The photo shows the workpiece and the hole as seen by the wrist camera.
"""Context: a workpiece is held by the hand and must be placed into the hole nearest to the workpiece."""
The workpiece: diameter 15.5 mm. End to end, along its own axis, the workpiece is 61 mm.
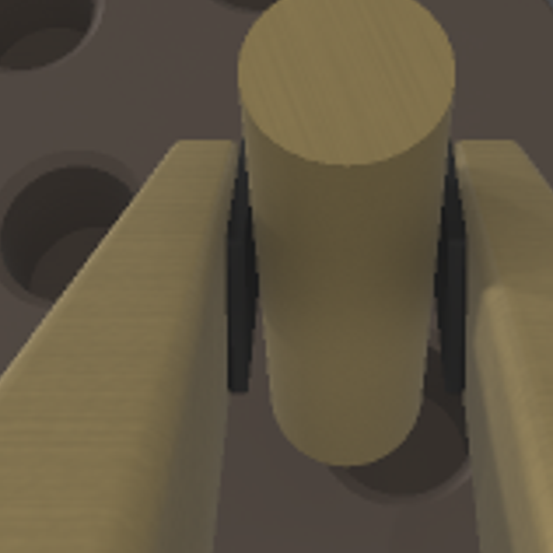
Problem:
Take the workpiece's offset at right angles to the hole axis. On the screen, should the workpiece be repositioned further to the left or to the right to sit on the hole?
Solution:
It should be repositioned further to the right.
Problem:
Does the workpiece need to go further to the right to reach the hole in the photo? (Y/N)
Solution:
Y
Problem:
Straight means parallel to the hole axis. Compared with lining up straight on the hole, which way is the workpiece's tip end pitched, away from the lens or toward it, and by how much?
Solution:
Toward the lens, 5°
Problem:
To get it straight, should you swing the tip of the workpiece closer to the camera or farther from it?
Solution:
farther
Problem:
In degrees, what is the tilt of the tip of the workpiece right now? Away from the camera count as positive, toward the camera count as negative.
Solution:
-5°
